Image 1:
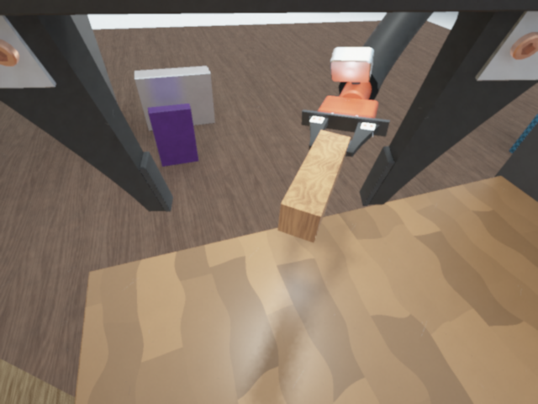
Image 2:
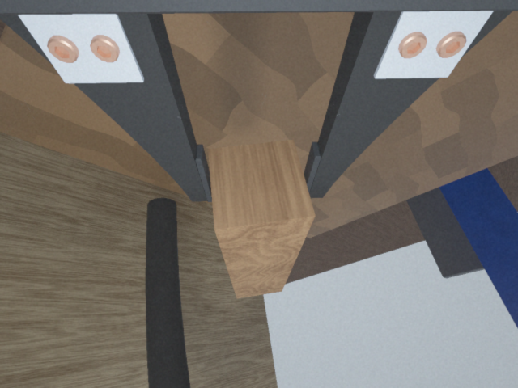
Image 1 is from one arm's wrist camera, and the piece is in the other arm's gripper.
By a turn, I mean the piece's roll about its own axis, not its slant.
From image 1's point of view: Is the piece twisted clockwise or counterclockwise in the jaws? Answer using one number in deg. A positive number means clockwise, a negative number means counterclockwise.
6.5

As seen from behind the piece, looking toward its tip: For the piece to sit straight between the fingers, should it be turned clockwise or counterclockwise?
clockwise

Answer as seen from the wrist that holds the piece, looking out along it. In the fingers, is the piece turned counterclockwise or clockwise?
counterclockwise

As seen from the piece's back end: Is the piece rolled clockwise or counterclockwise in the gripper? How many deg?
counterclockwise, 6.5°
